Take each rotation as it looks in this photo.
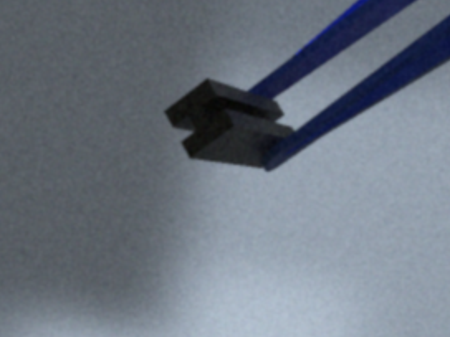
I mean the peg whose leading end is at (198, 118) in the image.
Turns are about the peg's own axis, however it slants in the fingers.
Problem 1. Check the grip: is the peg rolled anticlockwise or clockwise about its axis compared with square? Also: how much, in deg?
clockwise, 7.5°
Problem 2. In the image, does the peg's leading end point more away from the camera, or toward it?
toward
